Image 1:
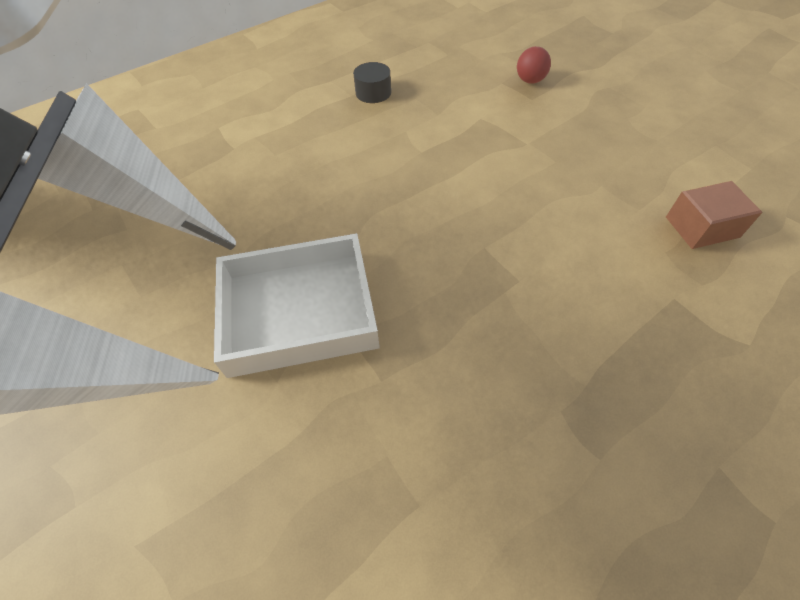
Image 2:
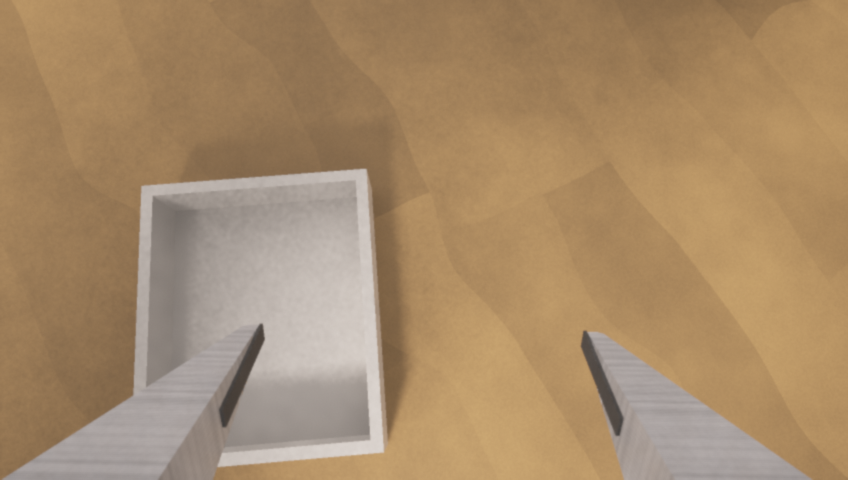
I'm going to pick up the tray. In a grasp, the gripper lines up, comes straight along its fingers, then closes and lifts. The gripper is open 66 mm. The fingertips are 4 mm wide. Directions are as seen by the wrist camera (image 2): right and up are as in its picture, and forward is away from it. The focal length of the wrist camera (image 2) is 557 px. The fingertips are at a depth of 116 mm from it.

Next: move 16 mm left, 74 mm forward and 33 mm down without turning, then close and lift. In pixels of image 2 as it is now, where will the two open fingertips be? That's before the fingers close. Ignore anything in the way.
(279, 392) and (473, 396)

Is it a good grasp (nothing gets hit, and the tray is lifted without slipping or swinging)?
Yes

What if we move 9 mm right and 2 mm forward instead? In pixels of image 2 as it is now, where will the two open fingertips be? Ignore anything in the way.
(307, 329) and (619, 336)

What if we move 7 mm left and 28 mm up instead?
(232, 195) and (550, 202)

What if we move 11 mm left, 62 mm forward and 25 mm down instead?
(286, 378) and (493, 383)

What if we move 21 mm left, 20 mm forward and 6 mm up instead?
(199, 294) and (470, 300)
